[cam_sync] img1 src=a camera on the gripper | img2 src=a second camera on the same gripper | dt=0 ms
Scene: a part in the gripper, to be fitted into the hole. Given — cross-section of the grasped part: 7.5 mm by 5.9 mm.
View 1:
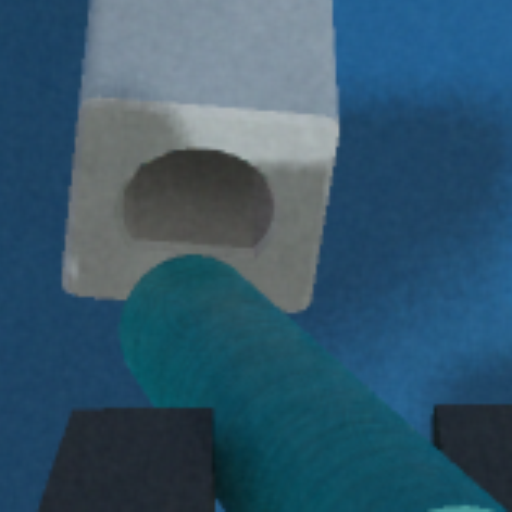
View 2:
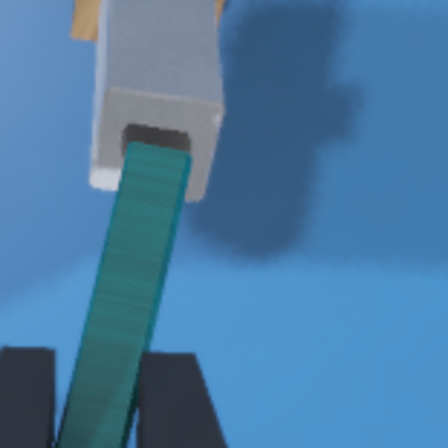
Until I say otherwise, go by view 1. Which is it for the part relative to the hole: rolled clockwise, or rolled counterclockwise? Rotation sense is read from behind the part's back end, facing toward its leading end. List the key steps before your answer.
Across its leading end, its midline runs from (119, 335) to (260, 320)
Matched to the hole, that would run from (119, 327) to (260, 328)
So it's rolled about 7° counterclockwise
So: Counterclockwise
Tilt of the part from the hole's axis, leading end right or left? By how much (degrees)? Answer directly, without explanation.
Left, 10 deg
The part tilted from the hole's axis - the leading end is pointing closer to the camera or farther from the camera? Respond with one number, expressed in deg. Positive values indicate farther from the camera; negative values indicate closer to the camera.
+33
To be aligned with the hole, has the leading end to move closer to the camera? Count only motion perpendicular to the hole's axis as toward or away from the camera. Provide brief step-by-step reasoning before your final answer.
View 1: leading end at (190, 327), hole at (197, 212)
View 2: leading end at (160, 155), hole at (155, 147)
Let g be the gap along the axis, d the offset away from view 1's camera, and s the offset to the right in view 1
s ≈ -0.2 mm
In view 1 it looks 5.8 mm out along the axis: 0.66 g + 0.75 d = 5.8
In view 2 it looks 0.8 mm out along the axis: 0.54 g - 0.84 d - 0.09 s = 0.8
Solving: g = 5.7 mm, d = 2.7 mm
So: Yes
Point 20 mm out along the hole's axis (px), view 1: (189, 507)
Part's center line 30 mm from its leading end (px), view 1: (316, 472)
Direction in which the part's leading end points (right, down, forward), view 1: [-0.22, 0.10, 0.97]
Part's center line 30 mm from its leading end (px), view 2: (99, 413)
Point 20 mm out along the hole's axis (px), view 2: (157, 253)
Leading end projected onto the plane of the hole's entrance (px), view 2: (159, 127)
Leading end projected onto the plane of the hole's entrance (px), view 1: (193, 252)
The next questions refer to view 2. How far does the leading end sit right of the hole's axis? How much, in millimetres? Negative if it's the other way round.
+0.5
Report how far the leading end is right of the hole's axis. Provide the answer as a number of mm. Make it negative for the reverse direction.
+0.5
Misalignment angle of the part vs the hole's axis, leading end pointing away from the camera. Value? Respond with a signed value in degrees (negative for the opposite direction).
-32
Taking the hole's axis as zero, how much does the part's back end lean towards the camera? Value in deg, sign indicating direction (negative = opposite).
-32
